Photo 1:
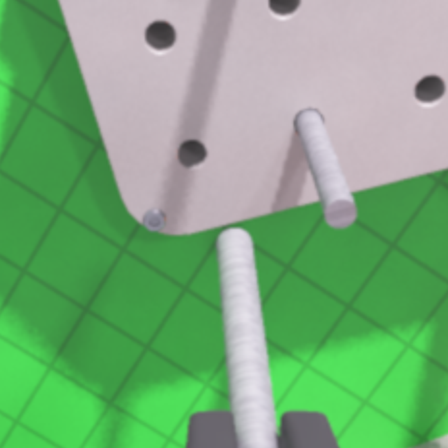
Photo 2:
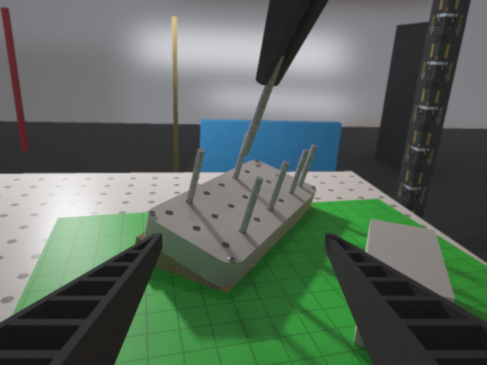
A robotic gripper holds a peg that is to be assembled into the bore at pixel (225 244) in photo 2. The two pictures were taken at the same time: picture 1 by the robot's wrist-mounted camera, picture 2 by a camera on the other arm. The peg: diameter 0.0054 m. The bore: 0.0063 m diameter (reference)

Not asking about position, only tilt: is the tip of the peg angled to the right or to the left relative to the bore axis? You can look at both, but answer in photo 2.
Left

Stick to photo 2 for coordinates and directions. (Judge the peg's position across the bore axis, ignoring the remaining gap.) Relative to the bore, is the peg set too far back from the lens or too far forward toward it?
Too far back from the lens, 9.9 mm.

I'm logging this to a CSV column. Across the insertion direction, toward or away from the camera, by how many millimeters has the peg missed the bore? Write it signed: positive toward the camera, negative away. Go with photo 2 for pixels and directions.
-9.9

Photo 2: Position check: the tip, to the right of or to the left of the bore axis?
Left

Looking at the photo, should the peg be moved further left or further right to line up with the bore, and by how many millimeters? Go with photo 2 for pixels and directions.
Further right, 5.4 mm

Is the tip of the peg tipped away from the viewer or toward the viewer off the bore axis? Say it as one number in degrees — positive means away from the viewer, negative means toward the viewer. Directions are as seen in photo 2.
3
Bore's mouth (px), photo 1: [191, 154]
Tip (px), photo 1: [234, 244]
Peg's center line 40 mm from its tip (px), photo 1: [251, 407]
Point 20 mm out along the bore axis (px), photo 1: [194, 191]
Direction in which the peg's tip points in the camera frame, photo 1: [0.00, -0.62, 0.79]
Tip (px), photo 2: [244, 153]
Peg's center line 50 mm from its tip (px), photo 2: [271, 79]
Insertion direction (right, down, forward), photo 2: [-0.26, 0.87, 0.42]
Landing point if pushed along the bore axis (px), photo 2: [220, 235]
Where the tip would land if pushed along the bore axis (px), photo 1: [214, 105]

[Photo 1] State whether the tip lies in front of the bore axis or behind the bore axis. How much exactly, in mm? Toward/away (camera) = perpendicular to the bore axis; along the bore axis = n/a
In front, 9.7 mm

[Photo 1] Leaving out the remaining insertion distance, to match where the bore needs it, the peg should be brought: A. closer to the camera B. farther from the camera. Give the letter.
B
